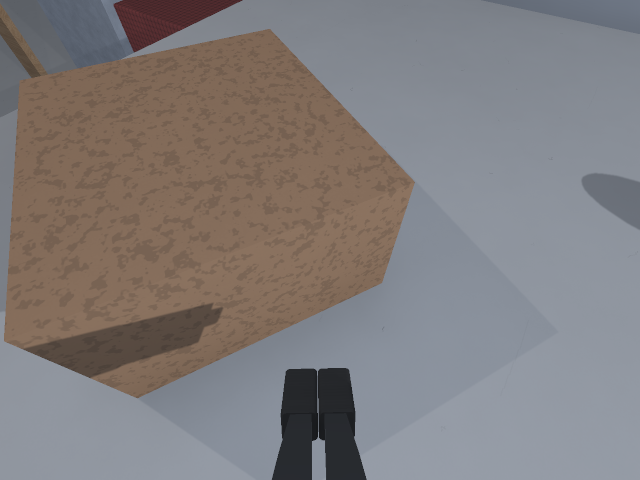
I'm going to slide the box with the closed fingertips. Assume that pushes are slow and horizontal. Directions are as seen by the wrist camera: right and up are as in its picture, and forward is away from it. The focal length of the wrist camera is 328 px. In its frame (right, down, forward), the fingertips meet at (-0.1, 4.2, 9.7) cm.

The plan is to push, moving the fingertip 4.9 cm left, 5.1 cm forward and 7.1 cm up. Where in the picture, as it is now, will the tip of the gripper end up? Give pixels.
(210, 175)

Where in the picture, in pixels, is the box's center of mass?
(212, 188)

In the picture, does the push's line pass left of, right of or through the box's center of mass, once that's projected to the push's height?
Through it

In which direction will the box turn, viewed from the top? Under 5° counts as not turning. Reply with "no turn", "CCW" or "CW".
no turn
